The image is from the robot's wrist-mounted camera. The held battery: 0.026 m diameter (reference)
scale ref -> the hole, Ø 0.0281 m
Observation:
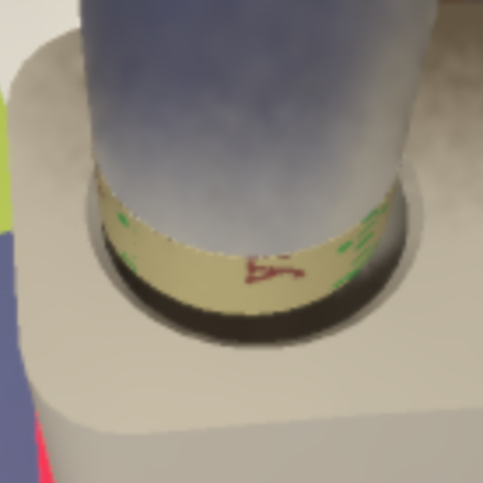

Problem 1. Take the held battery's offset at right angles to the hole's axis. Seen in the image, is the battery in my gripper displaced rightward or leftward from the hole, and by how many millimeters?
Leftward, 1.0 mm

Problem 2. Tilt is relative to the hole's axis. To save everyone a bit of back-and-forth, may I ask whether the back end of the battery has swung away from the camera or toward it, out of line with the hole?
Toward
